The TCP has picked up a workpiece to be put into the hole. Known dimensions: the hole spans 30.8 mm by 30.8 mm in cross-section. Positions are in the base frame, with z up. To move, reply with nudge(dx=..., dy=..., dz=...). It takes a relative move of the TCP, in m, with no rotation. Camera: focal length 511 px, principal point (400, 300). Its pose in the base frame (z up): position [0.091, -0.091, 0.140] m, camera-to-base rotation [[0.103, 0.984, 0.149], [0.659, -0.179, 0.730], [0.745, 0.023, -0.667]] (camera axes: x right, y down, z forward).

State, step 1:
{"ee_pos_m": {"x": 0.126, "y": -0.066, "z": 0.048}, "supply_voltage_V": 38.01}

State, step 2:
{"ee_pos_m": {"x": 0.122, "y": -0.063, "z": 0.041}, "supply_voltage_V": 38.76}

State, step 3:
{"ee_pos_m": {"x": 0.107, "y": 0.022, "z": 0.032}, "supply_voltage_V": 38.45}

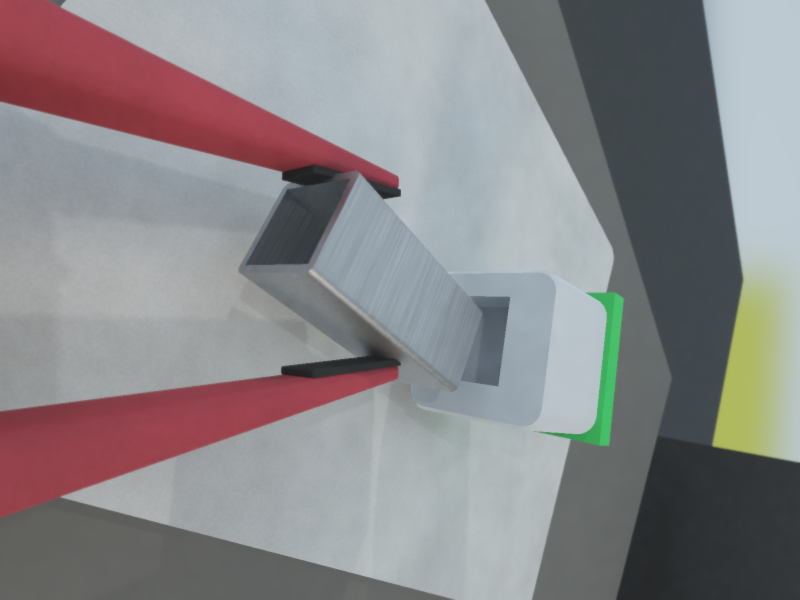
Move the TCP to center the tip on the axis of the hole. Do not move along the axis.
nudge(dx=-0.005, dy=0.002, dz=0.003)

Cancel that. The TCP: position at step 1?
{"x": 0.126, "y": -0.066, "z": 0.048}
